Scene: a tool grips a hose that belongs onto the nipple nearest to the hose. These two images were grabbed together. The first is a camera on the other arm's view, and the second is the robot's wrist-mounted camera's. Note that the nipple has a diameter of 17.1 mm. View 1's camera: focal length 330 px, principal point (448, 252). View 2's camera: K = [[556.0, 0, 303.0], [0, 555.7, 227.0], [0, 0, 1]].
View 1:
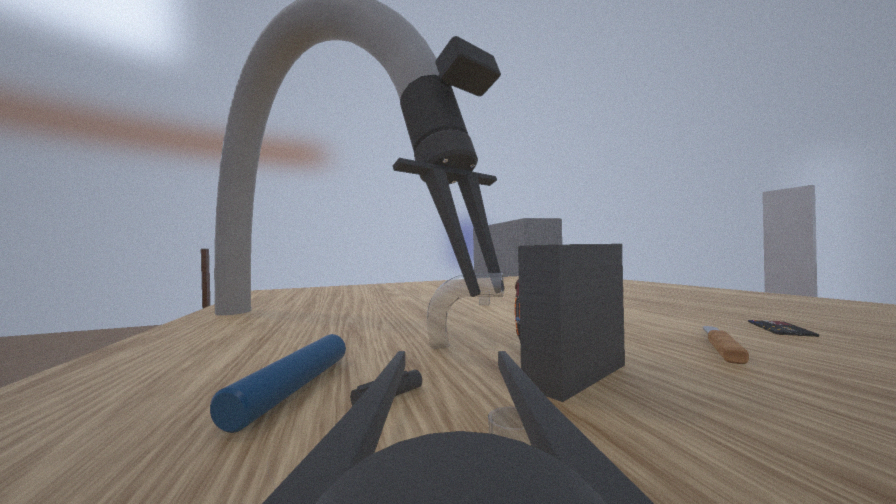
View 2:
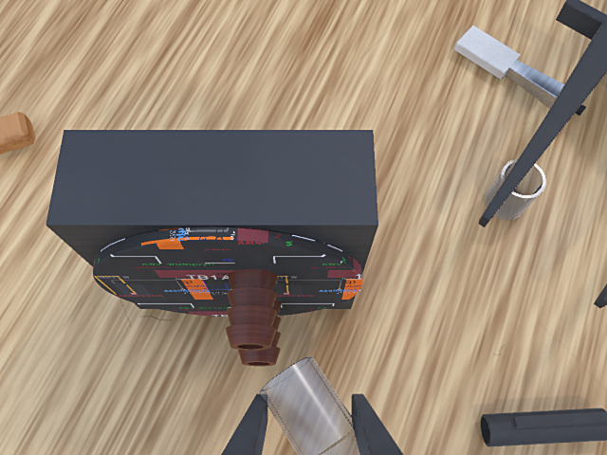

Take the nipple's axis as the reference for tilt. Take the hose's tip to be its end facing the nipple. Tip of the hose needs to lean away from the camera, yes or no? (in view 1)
No

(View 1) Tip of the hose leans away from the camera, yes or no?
Yes

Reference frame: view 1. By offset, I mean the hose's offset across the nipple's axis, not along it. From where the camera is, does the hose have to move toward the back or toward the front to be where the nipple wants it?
back

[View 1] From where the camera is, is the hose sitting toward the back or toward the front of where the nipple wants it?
front

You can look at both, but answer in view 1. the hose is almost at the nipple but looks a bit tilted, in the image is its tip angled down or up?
its tip is angled up.

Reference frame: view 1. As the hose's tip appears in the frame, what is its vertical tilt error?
Tip tilted up
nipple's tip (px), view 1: (519, 286)
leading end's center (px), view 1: (502, 285)
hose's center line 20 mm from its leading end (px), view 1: (479, 284)
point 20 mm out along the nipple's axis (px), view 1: (501, 284)
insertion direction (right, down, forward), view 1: [0.65, -0.01, -0.76]
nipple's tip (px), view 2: (250, 346)
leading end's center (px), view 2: (286, 373)
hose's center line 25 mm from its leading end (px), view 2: (329, 443)
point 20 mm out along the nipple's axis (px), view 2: (248, 410)
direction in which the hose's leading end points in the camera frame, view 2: [-0.55, -0.77, 0.32]
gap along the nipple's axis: 8.9 mm
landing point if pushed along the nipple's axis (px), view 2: (286, 346)
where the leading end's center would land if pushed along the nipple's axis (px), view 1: (511, 285)

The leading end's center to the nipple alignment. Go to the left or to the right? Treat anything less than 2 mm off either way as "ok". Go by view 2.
left

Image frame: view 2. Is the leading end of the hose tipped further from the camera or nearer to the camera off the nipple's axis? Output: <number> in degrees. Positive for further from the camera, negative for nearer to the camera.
3
